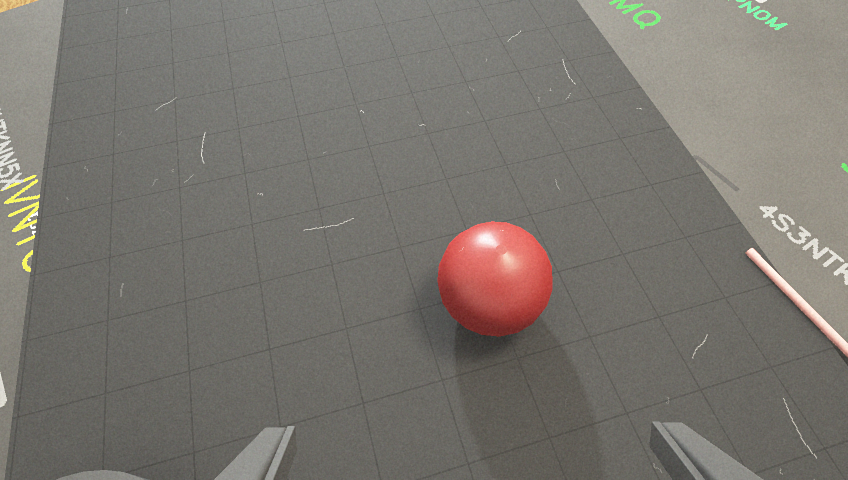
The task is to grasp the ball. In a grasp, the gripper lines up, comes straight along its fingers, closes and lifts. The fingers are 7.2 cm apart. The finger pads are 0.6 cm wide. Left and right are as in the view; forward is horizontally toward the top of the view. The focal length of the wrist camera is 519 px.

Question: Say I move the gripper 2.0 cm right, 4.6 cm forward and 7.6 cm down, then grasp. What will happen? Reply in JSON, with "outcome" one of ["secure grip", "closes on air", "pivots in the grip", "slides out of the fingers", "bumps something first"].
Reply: {"outcome": "closes on air"}

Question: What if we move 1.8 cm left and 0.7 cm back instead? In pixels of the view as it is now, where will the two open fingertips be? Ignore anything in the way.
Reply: (198, 476) and (564, 471)
